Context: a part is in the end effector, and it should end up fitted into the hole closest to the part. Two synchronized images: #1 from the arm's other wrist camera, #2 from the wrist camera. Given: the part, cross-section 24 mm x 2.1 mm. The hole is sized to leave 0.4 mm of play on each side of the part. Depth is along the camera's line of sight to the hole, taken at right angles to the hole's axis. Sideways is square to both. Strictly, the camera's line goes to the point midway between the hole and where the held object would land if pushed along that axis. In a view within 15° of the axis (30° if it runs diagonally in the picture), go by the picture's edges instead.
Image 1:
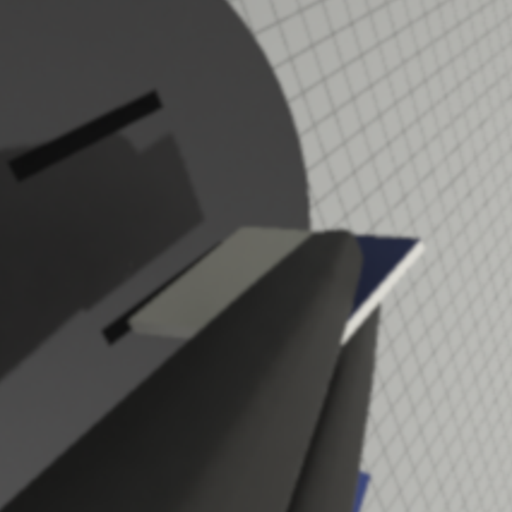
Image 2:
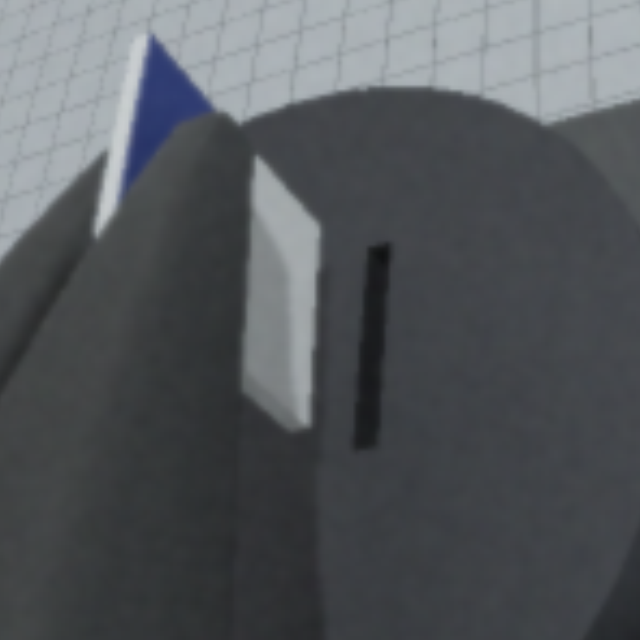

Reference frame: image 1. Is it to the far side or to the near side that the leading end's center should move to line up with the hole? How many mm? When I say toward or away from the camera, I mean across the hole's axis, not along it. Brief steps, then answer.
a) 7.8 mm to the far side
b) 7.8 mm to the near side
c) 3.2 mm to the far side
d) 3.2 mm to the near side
Image 1: leading end at (191, 276), hole at (169, 290)
Image 2: leading end at (305, 325), hole at (372, 342)
Let g be the gap along the axis, d the offset away from image 1's camera, and s the offset downward in image 1
s ≈ -2.4 mm
In image 1 it looks 2.5 mm out along the axis: 0.71 g + 0.71 d + 0.01 s = 2.5
In image 2 it looks -3.7 mm across the axis (right is positive): 0.98 d + 0.22 s = -3.7
Solving: g = 6.8 mm, d = -3.2 mm
Final answer: c
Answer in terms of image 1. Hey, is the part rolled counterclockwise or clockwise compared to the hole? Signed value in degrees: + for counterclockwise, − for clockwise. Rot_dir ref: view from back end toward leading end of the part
3
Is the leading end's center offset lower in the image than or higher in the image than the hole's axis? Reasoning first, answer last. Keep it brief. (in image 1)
Leading end at (191, 276), hole at (169, 290)
Gap along the axis ≈ 6.8 mm
Pushed straight in, it lands at (153, 272)
Its miss has a component of 15.7 px toward the top of the picture
Scale that way ≈ 6.6 px/mm
Offset = 15.7 / 6.6 = 2.4 mm
Final answer: higher
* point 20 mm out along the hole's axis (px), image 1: (280, 299)
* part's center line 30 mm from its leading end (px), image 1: (369, 290)
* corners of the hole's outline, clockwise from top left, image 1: (100, 330), (221, 240), (228, 255), (109, 347)
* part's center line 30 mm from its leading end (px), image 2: (133, 148)
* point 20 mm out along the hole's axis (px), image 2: (271, 236)
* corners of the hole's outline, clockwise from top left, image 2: (367, 247), (391, 241), (378, 447), (352, 452)
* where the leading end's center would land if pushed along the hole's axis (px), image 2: (339, 358)
